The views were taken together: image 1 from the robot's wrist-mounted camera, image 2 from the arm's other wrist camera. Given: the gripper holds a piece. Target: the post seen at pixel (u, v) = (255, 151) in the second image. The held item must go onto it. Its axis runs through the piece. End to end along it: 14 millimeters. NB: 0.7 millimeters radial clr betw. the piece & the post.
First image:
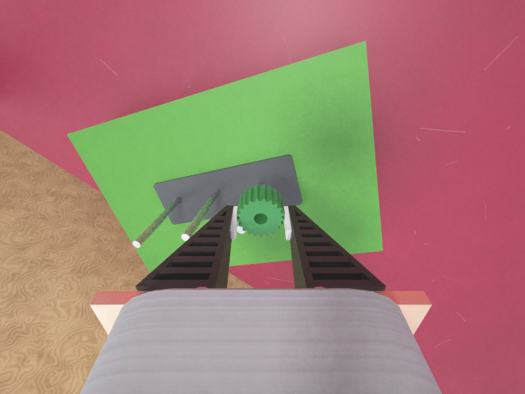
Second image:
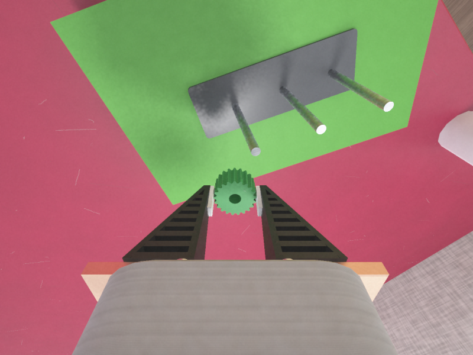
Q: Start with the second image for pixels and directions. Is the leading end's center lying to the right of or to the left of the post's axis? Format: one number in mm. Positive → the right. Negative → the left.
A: -18.1
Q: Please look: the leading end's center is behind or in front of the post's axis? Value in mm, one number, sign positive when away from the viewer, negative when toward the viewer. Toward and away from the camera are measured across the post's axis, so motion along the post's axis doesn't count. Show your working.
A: The second image: leading end at (235, 184), post at (255, 151)
The first image: leading end at (260, 203), post at (241, 229)
Let g be the gap along the axis, d the offset away from the second image's camera, and s the offset to the right in the second image
s ≈ -18.1 mm
In the second image it looks 12.7 mm out along the axis: 0.58 g + 0.81 d + 0.09 s = 12.7
In the first image it looks -17.4 mm out along the axis: 0.6 g - 0.63 d + 0.5 s = -17.4
Solving: g = 2.7 mm, d = 15.8 mm
Answer: 15.8
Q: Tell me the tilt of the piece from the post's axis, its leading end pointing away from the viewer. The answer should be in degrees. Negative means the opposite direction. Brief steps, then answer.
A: Leading end at (235, 184)
10 mm back along its center line: (235, 194)
If it were straight, that would be at (238, 195)
The difference has a component of 1.8 px toward the viewer
At about 1.26 px/mm, that's 1.8 / 1.26 = 1.4 mm
Its back end leans asin(1.4 / 10) = 8° that way, so its leading end points away from the viewer
Answer: 8
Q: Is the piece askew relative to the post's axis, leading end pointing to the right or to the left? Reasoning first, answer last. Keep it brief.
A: Leading end at (235, 184)
10 mm back along its center line: (235, 194)
If it were straight, that would be at (238, 195)
The difference has a component of 2.4 px to the left
At about 1.72 px/mm, that's 2.4 / 1.72 = 1.4 mm
Its back end leans asin(1.4 / 10) = 8° that way, so its leading end points to the right
Answer: Right
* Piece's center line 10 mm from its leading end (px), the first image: (260, 214)
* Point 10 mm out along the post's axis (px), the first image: (236, 239)
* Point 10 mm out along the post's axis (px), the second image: (260, 161)
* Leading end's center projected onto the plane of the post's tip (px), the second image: (234, 182)
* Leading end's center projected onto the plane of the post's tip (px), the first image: (261, 201)
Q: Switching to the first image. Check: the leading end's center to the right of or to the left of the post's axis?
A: Right
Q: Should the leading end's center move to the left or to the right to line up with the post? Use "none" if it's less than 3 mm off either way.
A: Left
